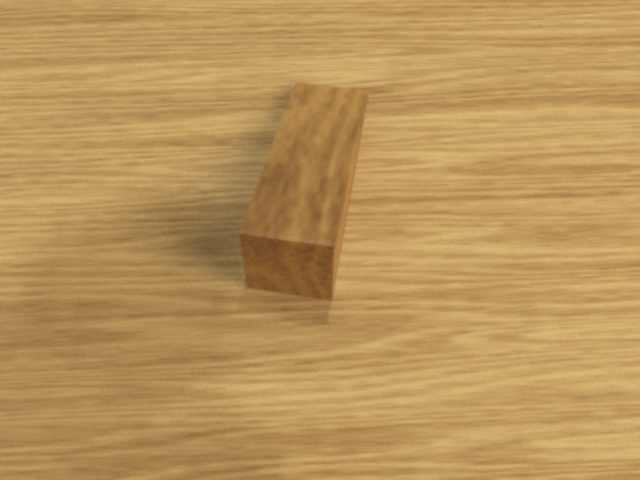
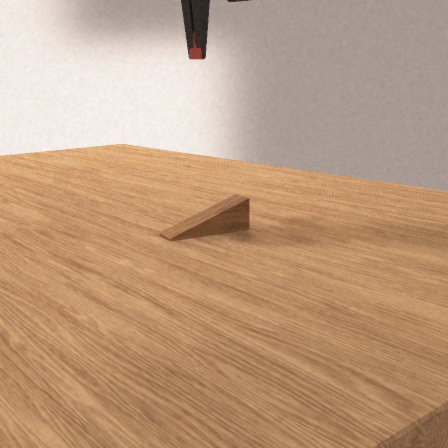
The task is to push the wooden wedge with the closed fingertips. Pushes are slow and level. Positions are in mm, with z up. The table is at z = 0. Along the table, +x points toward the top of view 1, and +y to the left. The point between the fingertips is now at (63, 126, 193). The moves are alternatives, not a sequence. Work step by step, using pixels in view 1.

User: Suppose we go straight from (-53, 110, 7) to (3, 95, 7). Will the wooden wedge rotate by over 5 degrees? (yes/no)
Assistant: Center of mass: (305, 195)
Path: (246, 383) to (292, 240)
Looking along the push, its line passes 1 mm left of the center of mass.
That leaves almost no lever to turn it.
Answer: no

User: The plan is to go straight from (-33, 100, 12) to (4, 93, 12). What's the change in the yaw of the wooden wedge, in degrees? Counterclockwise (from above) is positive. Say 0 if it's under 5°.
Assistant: Center of mass: (305, 195)
Path: (275, 322) to (297, 233)
The line of the push goes through the center of mass.
That leaves almost no lever to turn it.
Answer: 0
